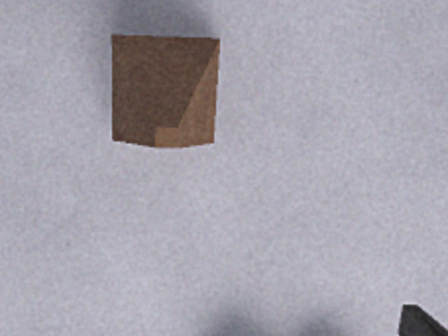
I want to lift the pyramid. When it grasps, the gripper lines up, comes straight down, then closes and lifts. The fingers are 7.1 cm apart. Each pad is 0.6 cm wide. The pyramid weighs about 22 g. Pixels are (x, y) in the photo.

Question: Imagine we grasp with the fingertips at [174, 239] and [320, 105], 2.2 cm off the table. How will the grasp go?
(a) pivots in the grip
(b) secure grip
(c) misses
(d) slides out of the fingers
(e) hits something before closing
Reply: c
